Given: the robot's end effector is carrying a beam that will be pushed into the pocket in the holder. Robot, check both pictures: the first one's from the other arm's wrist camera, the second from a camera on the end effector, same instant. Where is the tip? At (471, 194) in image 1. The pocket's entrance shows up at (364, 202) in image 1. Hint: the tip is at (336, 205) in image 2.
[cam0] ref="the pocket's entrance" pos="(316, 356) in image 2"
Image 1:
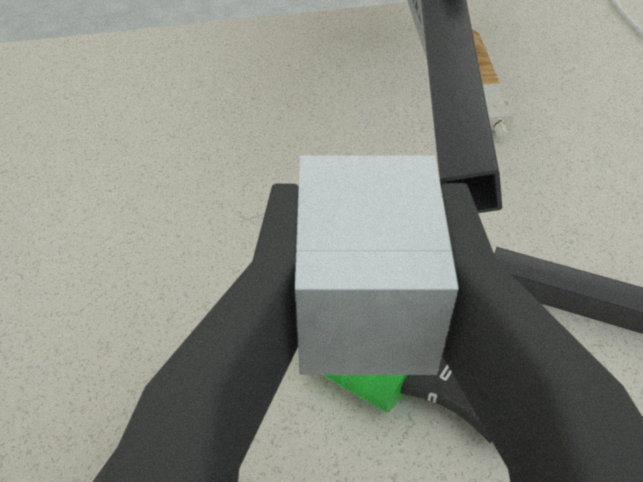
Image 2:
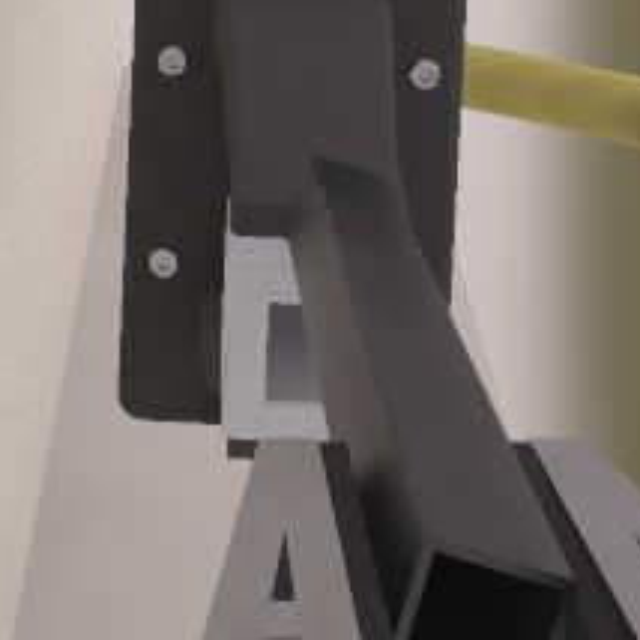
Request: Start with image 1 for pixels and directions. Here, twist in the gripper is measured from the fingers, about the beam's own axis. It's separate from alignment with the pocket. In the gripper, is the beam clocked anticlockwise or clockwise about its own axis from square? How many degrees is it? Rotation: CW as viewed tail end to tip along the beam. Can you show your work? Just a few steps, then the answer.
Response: Across its tip, its midline runs from (442, 199) to (501, 190)
Square in the fingers, that would run from (442, 192) to (500, 196)
So it's rolled about 17° clockwise
So: clockwise, 17 deg
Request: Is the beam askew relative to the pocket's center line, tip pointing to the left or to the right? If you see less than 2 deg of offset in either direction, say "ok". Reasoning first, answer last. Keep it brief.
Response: Tip at (471, 194)
50 mm back along its center line: (448, 35)
If it were straight, that would be at (438, 41)
The difference has a component of 10.6 px to the right
At about 4.58 px/mm, that's 10.6 / 4.58 = 2.3 mm
Its tail end leans asin(2.3 / 50) = 3° that way, so its tip points to the left
So: left
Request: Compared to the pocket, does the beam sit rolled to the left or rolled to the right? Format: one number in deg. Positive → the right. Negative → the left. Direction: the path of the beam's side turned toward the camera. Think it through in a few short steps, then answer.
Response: Across its tip, its midline runs from (442, 199) to (501, 190)
Matched to the pocket, that would run from (442, 193) to (500, 195)
So it's rolled about 15° to the left
So: -15
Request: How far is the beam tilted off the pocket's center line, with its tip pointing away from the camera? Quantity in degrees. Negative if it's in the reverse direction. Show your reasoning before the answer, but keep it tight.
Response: Tip at (471, 194)
50 mm back along its center line: (448, 35)
If it were straight, that would be at (438, 41)
The difference has a component of 4.1 px nearer to the camera
At about 3.97 px/mm, that's 4.1 / 3.97 = 1.0 mm
Its tail end leans asin(1.0 / 50) = 1° that way, so its tip points further from the camera
So: +1
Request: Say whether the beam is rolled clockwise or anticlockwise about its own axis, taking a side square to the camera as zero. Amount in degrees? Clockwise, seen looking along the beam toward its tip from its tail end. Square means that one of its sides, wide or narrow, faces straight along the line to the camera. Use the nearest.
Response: anticlockwise, 1 deg
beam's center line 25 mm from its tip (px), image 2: (364, 289)
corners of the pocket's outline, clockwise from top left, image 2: (268, 304), (369, 309), (364, 407), (264, 401)
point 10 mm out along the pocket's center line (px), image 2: (322, 399)
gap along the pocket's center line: 0.5 mm
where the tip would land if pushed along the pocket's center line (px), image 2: (336, 203)
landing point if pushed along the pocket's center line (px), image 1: (472, 196)
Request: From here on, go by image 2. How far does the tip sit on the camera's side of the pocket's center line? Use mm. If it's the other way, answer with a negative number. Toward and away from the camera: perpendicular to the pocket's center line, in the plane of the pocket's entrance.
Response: +17.8
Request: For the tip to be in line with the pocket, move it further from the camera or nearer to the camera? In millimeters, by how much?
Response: further, 17.8 mm
